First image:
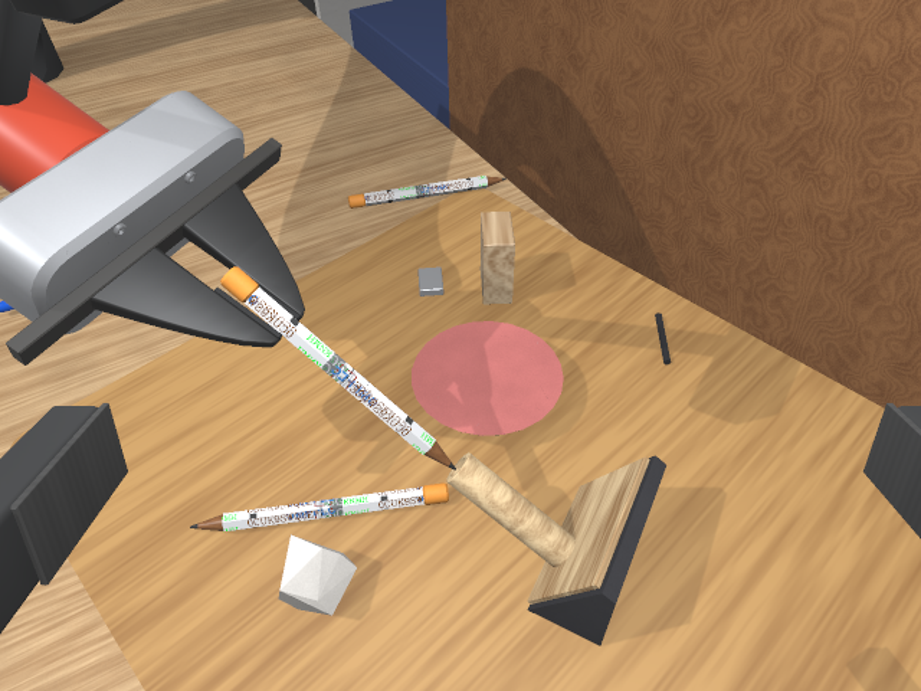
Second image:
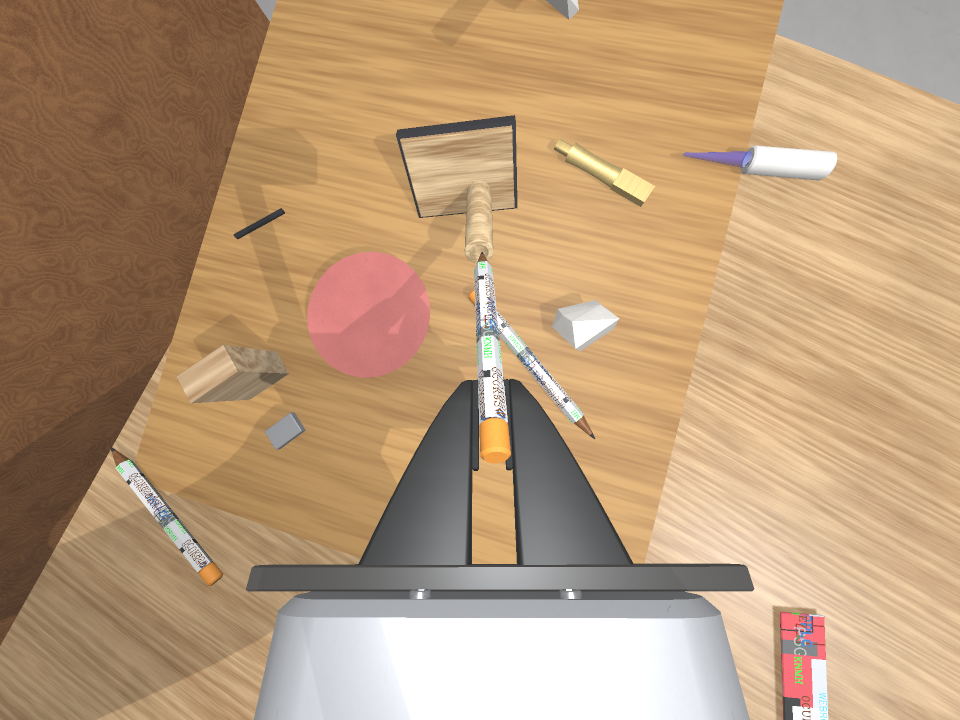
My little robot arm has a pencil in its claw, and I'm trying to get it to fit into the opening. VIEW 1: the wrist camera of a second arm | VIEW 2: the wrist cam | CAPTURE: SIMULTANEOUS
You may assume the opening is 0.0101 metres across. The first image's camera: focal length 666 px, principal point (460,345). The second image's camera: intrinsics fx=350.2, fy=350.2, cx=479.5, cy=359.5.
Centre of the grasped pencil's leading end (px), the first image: (455,469)
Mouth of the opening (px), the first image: (457,467)
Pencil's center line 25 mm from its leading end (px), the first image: (411,431)
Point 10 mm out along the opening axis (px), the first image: (439,452)
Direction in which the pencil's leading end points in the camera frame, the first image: [0.72, 0.66, 0.23]
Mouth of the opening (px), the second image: (479,252)
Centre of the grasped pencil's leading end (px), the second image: (482,252)
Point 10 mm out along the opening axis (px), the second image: (479,265)
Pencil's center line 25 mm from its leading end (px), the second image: (483,279)
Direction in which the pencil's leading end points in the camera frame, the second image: [-0.03, -0.73, 0.69]
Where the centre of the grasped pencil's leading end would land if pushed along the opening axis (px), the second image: (482,252)
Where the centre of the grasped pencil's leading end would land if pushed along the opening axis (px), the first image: (456,470)

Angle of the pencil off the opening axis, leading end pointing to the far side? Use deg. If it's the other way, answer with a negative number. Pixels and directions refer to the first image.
9

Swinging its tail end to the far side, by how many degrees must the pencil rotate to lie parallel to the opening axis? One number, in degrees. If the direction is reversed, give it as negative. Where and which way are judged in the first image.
9

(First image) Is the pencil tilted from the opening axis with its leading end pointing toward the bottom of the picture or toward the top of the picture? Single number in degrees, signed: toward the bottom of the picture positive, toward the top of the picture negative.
2

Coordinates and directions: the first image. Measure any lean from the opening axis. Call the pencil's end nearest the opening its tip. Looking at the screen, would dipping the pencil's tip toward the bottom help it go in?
No

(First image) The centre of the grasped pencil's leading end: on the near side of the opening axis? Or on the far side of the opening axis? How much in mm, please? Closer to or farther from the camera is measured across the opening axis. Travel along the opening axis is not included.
0.7 mm to the near side

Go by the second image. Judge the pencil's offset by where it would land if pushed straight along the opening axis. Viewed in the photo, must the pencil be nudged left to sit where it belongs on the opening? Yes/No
Yes

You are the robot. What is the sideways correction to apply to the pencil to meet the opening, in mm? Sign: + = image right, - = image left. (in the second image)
-1.6 mm
